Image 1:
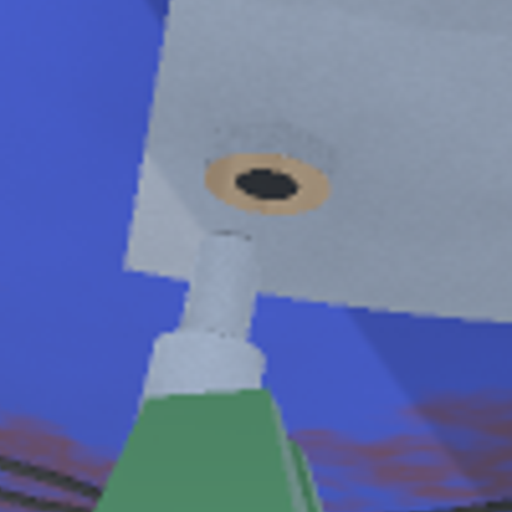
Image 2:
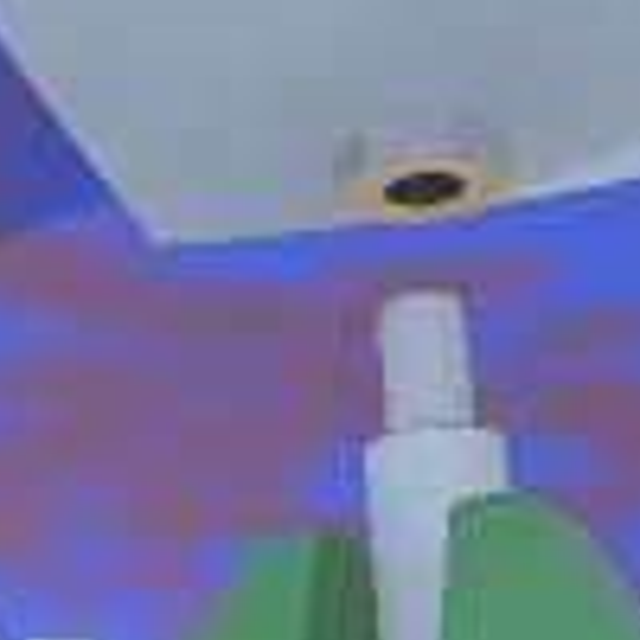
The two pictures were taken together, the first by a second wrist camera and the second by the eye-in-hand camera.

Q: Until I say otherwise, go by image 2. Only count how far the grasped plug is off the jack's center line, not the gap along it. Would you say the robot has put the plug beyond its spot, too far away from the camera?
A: Yes
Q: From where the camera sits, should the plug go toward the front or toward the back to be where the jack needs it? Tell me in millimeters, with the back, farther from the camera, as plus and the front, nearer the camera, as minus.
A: -2.5 mm
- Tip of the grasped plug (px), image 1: (232, 242)
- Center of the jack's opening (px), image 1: (267, 184)
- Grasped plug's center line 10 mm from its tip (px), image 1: (212, 342)
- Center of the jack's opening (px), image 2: (425, 189)
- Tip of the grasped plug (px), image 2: (419, 298)
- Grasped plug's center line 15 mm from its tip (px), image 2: (439, 501)
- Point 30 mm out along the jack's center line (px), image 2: (471, 600)
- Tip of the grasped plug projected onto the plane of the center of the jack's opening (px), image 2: (409, 205)
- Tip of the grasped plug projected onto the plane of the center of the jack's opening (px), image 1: (243, 172)
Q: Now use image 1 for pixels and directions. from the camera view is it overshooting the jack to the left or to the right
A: to the left
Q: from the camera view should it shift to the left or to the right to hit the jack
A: to the right
